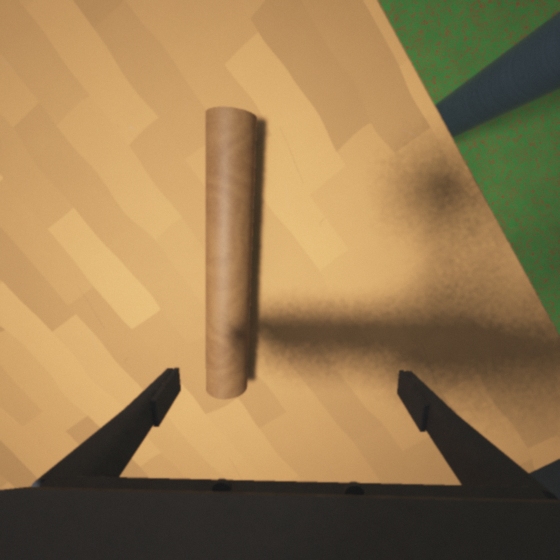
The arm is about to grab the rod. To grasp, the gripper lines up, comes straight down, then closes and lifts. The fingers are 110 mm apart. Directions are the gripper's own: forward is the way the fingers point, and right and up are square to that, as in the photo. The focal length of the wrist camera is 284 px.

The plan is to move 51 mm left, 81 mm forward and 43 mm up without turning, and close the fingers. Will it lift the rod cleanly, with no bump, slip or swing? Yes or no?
Yes

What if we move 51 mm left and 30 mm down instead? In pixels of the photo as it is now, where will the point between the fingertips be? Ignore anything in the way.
[192, 429]

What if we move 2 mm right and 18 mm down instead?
[292, 411]
